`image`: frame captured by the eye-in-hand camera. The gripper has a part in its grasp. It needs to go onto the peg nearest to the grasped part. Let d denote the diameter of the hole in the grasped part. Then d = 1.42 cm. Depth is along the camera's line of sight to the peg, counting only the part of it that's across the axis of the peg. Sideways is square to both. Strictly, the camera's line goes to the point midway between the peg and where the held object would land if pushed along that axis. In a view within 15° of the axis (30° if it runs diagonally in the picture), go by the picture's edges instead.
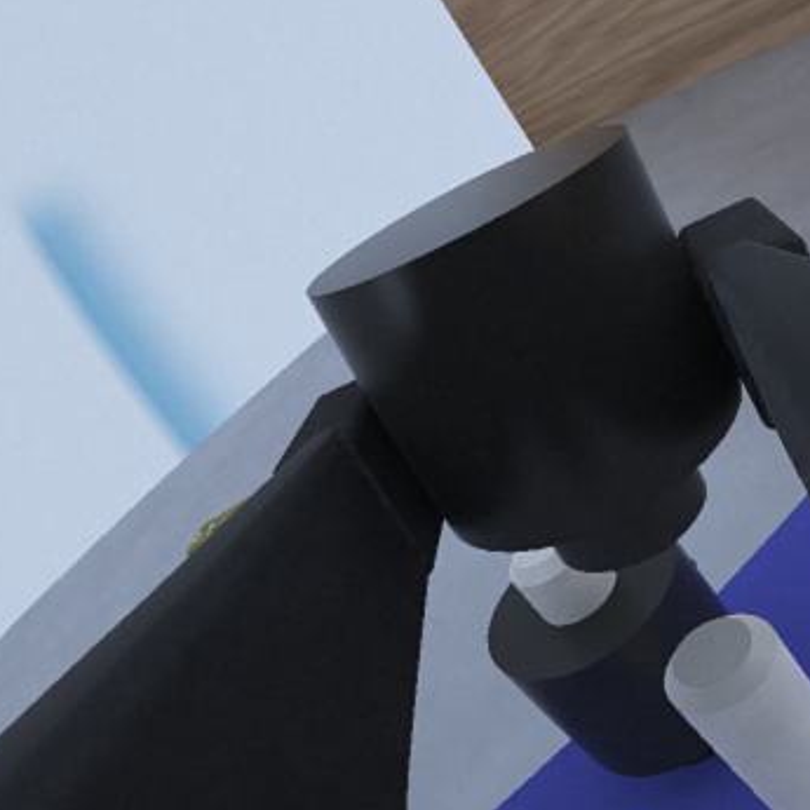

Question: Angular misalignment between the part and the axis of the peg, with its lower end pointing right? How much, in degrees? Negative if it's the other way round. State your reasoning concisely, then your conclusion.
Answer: Lower end at (631, 517)
30 mm back along its center line: (503, 282)
If it were straight, that would be at (475, 298)
The difference has a component of 32.2 px right
At about 10.28 px/mm, that's 32.2 / 10.28 = 3.1 mm
Its back end leans asin(3.1 / 30) = 6° that way, so its lower end points left
=> -6
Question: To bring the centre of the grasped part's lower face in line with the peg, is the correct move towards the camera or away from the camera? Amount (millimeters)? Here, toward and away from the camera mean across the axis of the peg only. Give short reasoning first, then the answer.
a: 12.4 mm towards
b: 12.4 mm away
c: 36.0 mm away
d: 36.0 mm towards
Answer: Lower end at (631, 517), peg at (711, 652)
Gap along the axis ≈ 12.0 mm
Pushed straight on, it lands at (682, 586)
Its miss has a component of 69.8 px away from the camera
Scale that way ≈ 5.65 px/mm
Offset = 69.8 / 5.65 = 12.4 mm
=> a
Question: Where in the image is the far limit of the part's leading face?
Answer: (606, 485)
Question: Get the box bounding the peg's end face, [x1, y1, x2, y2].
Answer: [672, 617, 751, 687]
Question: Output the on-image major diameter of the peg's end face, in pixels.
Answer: 89
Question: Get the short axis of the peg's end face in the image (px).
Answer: 58
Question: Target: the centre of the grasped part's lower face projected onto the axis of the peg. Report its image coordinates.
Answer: (655, 580)
